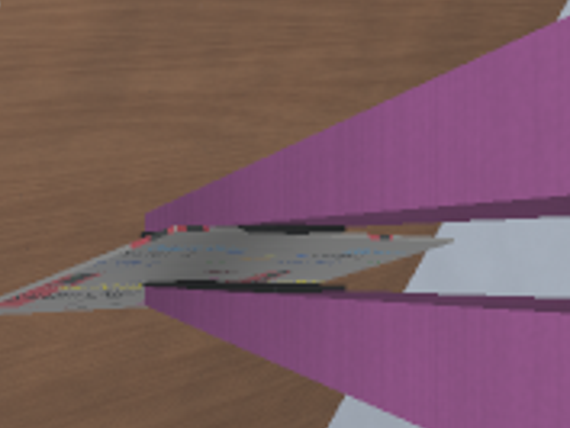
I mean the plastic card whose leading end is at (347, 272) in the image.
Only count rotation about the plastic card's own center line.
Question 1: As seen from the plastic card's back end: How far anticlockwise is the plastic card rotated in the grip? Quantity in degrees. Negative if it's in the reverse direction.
15
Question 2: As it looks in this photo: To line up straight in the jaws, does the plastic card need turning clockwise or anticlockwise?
Clockwise
